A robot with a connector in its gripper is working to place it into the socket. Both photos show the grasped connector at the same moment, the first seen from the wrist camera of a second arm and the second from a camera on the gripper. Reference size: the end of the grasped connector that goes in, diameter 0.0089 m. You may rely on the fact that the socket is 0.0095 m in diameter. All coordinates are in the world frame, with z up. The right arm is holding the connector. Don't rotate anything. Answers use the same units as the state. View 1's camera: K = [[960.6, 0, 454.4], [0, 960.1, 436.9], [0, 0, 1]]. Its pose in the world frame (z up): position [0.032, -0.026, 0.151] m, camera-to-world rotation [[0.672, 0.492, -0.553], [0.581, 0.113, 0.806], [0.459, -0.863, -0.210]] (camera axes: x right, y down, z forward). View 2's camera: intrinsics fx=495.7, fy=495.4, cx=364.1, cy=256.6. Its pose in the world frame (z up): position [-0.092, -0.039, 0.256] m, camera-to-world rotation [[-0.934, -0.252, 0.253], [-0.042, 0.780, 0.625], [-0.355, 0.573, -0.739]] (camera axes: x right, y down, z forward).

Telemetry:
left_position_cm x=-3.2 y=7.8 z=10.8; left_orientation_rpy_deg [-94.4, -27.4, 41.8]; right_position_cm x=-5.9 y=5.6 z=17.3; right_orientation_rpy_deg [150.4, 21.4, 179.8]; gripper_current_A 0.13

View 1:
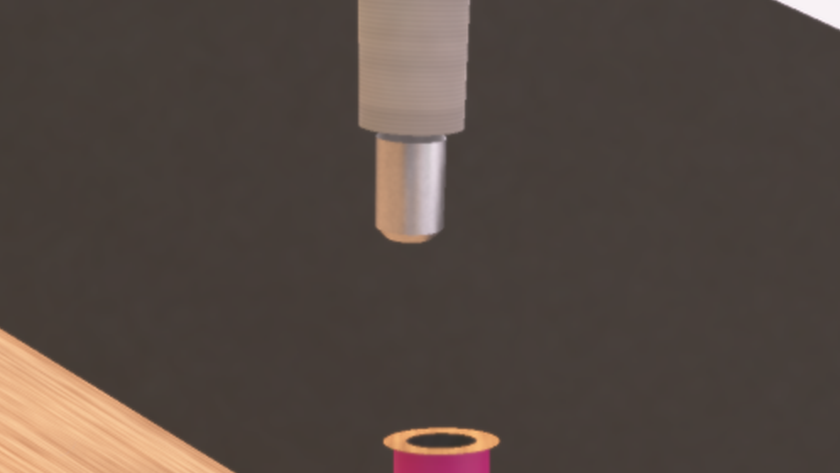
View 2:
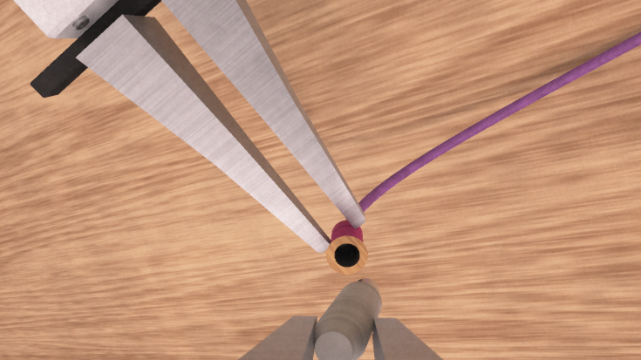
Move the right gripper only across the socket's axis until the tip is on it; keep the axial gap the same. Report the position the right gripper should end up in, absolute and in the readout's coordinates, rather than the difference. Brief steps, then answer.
Now at x=-5.9 y=5.6 z=17.3
Move by x=0.6 y=-0.1 z=0.2
x: -5.9 + 0.6 = -5.3
y: 5.6 - 0.1 = 5.5
z: 17.3 + 0.2 = 17.5
Answer: x=-5.3 y=5.5 z=17.5

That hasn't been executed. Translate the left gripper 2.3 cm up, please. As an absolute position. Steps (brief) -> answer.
Now at x=-3.2 y=7.8 z=10.8
Move by x=0.0 y=0.0 z=2.3
x: -3.2 + 0.0 = -3.2
y: 7.8 + 0.0 = 7.8
z: 10.8 + 2.3 = 13.1
Answer: x=-3.2 y=7.8 z=13.1
